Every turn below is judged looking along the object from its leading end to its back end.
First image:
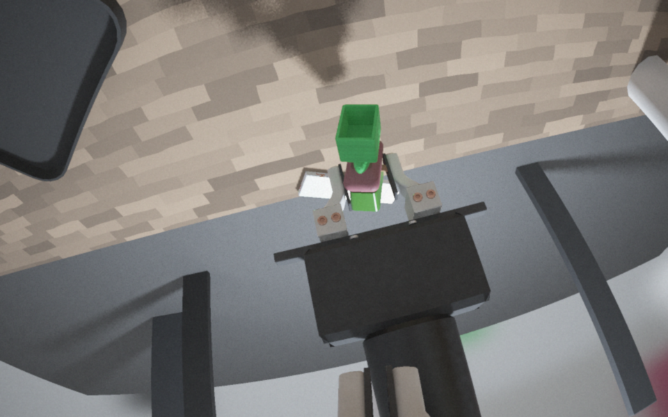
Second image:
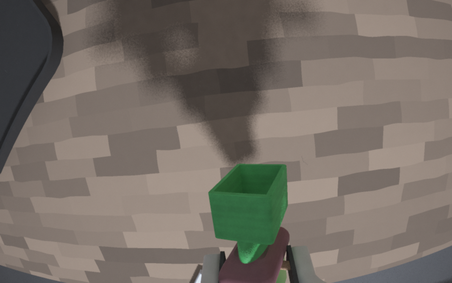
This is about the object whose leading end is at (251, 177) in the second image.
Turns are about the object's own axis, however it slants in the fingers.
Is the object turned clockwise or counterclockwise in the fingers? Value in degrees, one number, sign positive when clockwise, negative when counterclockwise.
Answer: 19.5
